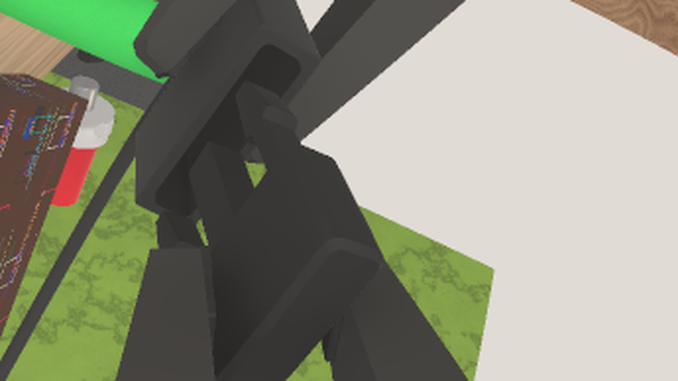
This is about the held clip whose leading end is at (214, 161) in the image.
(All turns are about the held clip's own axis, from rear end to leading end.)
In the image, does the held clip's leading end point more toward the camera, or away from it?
away

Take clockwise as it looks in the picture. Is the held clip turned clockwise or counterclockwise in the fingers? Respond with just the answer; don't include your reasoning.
clockwise

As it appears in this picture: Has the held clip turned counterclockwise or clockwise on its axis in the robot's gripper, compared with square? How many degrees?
clockwise, 27°
